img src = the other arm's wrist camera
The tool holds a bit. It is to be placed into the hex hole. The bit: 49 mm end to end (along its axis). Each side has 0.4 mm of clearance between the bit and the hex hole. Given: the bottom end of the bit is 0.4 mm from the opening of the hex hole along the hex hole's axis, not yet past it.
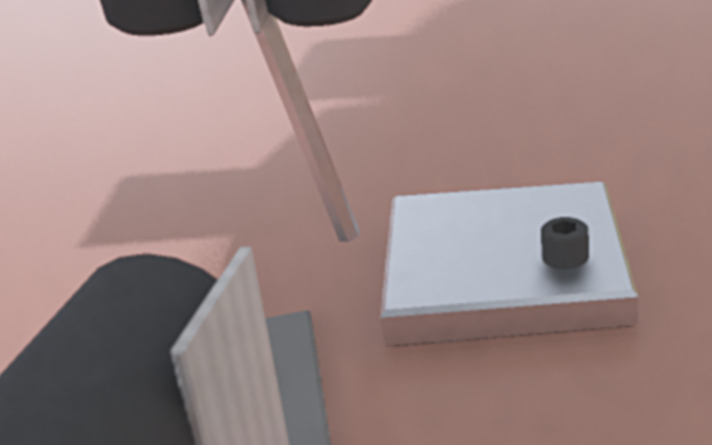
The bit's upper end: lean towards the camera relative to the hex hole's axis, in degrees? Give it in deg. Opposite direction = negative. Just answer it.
-4
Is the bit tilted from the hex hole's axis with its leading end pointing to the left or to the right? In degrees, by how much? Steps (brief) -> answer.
Leading end at (350, 237)
30 mm back along its center line: (272, 43)
If it were straight, that would be at (313, 41)
The difference has a component of 43.3 px to the left
At about 7.75 px/mm, that's 43.3 / 7.75 = 5.6 mm
Its upper end leans asin(5.6 / 30) = 11° that way, so its leading end points to the right
Final answer: right, 11°
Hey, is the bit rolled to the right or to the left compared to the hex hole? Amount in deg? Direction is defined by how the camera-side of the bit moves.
Hard to tell from this view: somewhere between 6° left and 24° right. I'd look again from closer, or from another side.
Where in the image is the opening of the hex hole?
(564, 227)
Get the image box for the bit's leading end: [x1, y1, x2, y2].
[339, 232, 360, 242]
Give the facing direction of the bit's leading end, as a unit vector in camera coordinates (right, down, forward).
[0.21, 0.82, 0.53]
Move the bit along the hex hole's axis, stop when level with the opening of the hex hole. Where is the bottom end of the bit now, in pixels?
(350, 240)
